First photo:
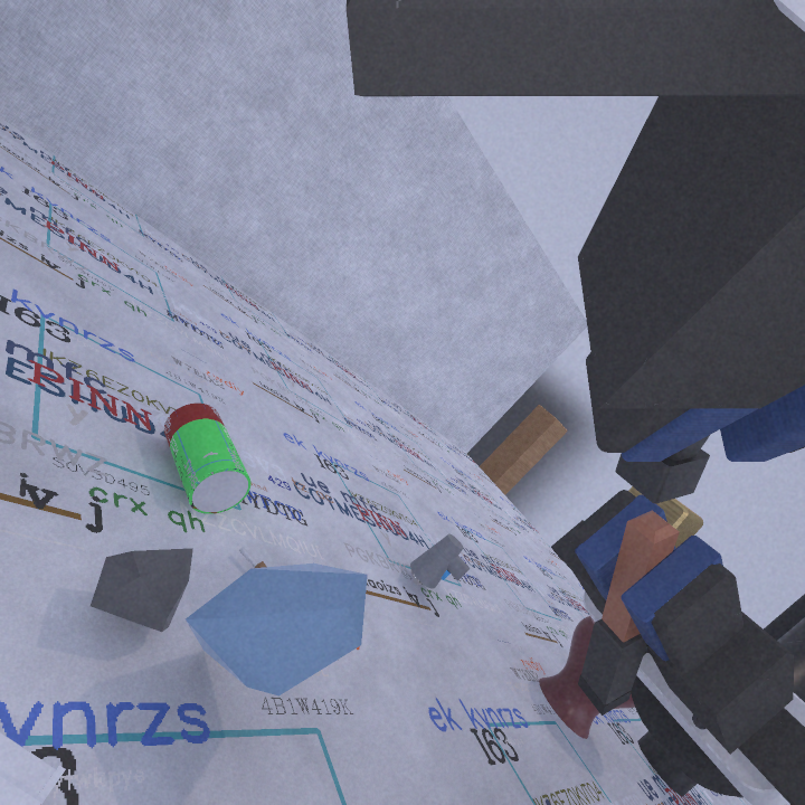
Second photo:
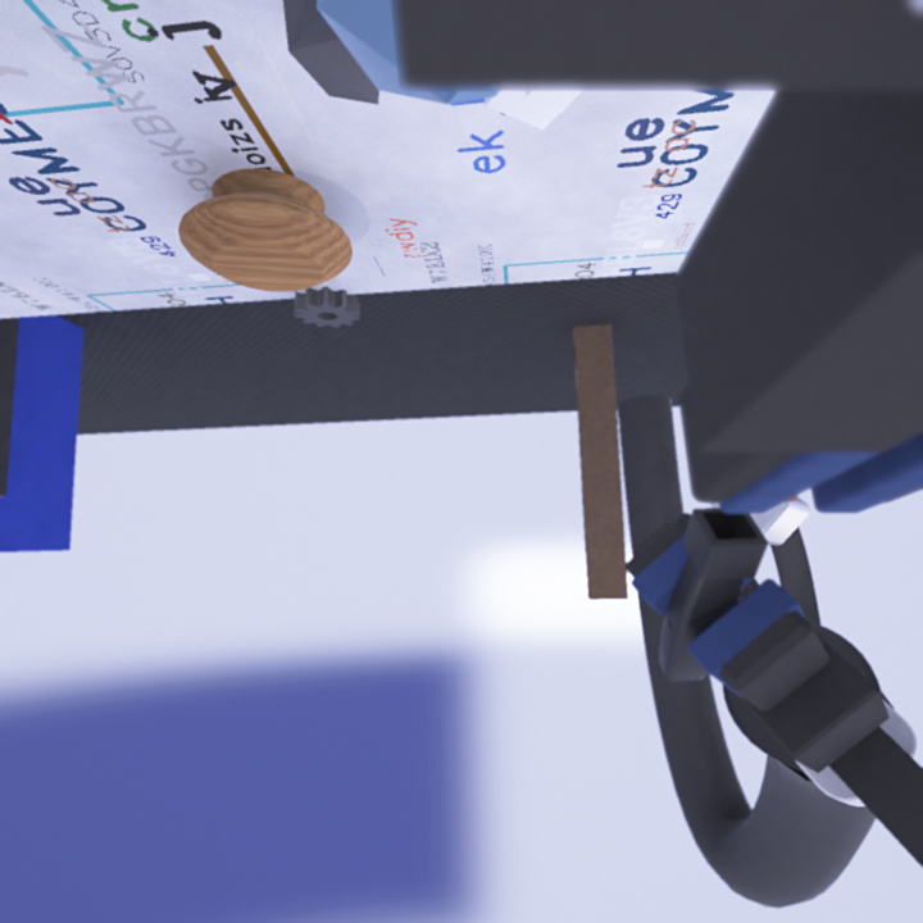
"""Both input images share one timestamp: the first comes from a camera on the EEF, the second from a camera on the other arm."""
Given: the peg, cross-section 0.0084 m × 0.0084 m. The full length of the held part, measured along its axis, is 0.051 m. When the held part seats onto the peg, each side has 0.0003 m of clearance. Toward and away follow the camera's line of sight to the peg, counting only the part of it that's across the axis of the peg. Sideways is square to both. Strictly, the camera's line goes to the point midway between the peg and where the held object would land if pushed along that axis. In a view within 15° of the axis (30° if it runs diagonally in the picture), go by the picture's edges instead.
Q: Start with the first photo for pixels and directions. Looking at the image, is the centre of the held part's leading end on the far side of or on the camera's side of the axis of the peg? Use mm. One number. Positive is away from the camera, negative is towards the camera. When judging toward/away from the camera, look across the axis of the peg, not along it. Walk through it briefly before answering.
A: Leading end at (653, 482), peg at (654, 521)
Gap along the axis ≈ 14.6 mm
Pushed straight on, it lands at (640, 527)
Its miss has a component of 10.9 px towards the camera
Scale that way ≈ 2.73 px/mm
Offset = 10.9 / 2.73 = 4.0 mm
Final answer: -4.0
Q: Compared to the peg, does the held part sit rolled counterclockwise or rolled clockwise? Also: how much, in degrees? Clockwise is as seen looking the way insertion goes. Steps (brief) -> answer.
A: Across its leading end, its midline runs from (633, 466) to (675, 499)
Matched to the peg, that would run from (632, 466) to (675, 499)
So it's rolled about 2° clockwise
Final answer: Clockwise, 2 deg
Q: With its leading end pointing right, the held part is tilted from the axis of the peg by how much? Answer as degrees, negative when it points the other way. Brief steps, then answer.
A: Leading end at (653, 482)
10 mm back along its center line: (667, 446)
If it were straight, that would be at (663, 447)
The difference has a component of 3.5 px right
At about 5.14 px/mm, that's 3.5 / 5.14 = 0.7 mm
Its tail end leans asin(0.7 / 10) = 4° that way, so its leading end points left
Final answer: -4
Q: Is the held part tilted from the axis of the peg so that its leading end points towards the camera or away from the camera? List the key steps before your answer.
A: If it were straight, the held part would be seen about 52° from end-on
It's seen about 58° from end-on
Its tail end leans 58 - 52 = 6° away from the camera, so its leading end points towards the camera
Final answer: Towards
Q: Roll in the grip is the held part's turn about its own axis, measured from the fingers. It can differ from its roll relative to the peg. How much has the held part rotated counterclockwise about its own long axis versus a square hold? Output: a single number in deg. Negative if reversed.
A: 23
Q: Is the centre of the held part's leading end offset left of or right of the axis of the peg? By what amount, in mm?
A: Left, 2.6 mm
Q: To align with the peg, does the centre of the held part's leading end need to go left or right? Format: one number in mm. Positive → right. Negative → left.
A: 2.6
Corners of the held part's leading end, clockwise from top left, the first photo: (613, 471), (652, 461), (695, 493), (654, 505)
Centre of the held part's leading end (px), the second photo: (729, 524)
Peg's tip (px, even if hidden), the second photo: (760, 492)
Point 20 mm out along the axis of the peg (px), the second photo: (729, 557)
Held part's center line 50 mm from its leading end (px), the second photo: (681, 665)
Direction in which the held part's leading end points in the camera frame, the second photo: [-0.01, -0.82, -0.58]
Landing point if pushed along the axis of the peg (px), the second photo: (751, 476)
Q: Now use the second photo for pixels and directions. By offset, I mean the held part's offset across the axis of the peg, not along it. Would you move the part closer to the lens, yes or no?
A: Yes
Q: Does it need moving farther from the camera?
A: No.
